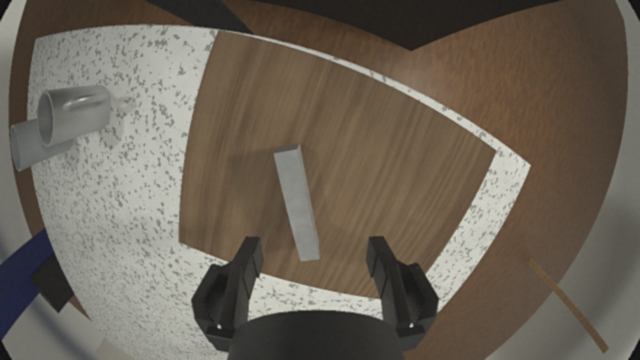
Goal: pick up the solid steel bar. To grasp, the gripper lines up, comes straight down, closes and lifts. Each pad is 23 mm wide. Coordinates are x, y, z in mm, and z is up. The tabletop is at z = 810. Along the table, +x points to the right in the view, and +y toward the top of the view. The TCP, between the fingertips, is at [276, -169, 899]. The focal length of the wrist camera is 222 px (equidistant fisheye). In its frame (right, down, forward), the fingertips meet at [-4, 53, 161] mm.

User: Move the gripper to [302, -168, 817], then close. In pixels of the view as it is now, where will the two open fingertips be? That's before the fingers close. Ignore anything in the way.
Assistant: [300, 201] and [374, 200]

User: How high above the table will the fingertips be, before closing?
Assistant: 7 mm

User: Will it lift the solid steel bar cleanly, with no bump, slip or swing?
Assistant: No

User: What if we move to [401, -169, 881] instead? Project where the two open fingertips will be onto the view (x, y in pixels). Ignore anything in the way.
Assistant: [411, 232] and [478, 225]

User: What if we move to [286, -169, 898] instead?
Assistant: [274, 248] and [378, 247]

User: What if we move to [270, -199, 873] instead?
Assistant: [265, 257] and [351, 257]

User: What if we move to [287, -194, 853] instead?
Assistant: [285, 240] and [365, 239]

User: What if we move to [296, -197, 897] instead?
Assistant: [290, 274] and [385, 270]

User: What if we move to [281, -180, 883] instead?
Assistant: [273, 248] and [367, 247]

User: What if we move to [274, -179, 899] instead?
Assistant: [261, 258] and [363, 258]

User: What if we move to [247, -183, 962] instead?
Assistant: [204, 322] and [334, 332]
